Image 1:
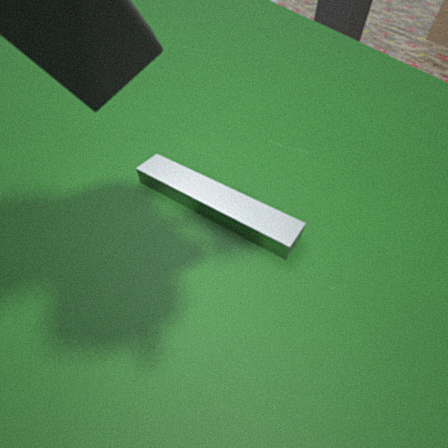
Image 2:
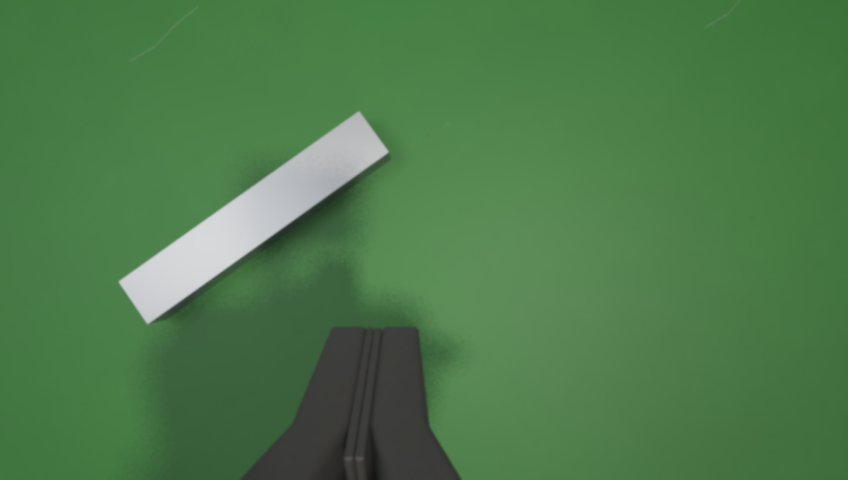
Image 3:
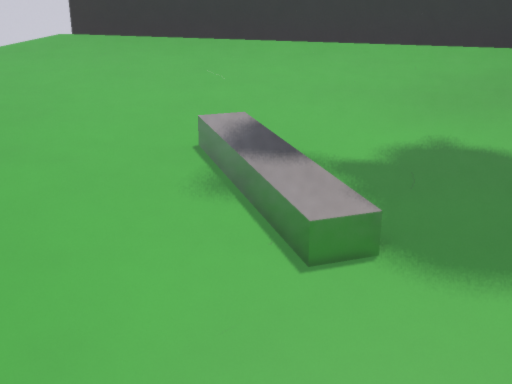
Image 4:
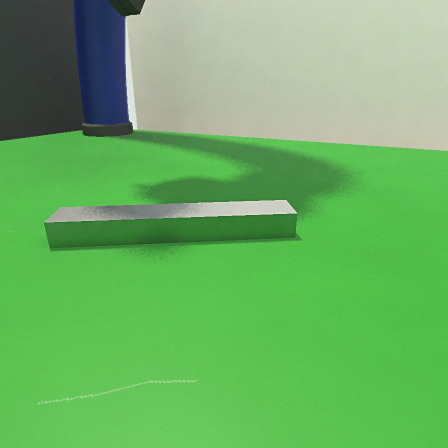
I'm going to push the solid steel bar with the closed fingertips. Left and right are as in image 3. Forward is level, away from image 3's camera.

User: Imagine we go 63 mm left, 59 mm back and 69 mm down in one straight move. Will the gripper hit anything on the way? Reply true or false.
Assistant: false
